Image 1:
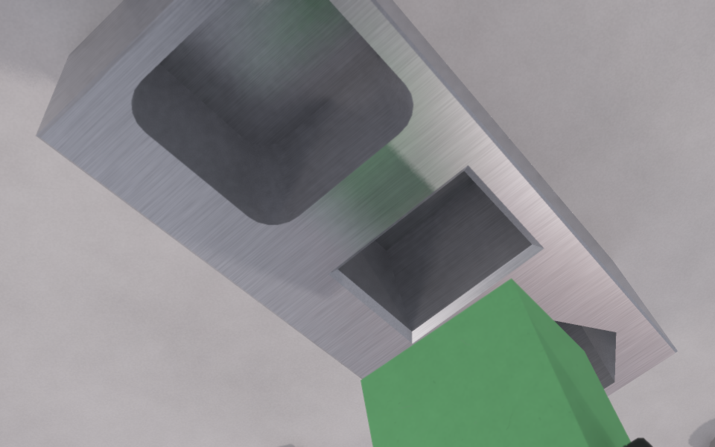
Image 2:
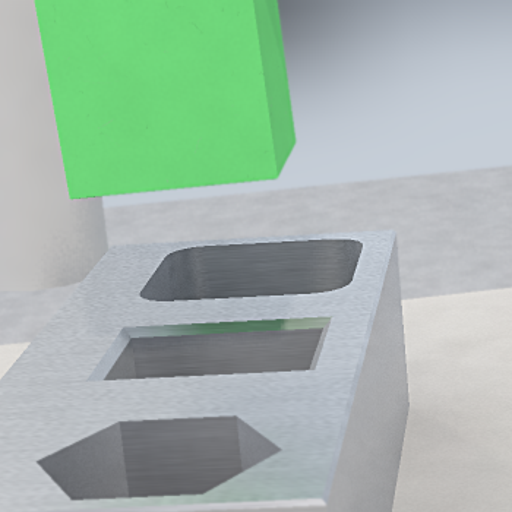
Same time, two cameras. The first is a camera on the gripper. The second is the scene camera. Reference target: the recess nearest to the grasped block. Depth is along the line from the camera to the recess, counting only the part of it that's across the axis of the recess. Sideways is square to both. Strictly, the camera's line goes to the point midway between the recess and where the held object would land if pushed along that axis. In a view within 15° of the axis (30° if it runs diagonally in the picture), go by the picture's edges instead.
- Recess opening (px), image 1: x=438, y=261
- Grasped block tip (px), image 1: x=473, y=364
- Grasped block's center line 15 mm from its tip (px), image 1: x=491, y=415
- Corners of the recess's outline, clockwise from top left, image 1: x=338, y=273, x=466, y=174, x=534, y=248, x=413, y=336
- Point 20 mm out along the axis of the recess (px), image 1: x=457, y=308
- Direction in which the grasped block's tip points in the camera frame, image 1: [-0.14, -0.59, 0.80]
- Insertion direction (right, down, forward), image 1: [-0.15, -0.55, 0.82]
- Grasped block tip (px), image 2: x=187, y=170
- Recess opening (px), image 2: x=214, y=347
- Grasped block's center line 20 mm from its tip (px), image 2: x=172, y=74
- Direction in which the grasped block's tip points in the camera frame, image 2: [0.11, 0.94, 0.33]
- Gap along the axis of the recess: 39 mm
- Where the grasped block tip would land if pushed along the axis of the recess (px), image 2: x=207, y=348
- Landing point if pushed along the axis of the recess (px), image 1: x=434, y=264

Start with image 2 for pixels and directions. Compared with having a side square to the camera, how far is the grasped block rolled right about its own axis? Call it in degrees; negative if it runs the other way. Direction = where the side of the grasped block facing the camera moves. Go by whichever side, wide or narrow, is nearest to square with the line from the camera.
-12

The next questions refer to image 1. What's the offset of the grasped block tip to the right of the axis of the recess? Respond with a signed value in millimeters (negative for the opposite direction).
-1
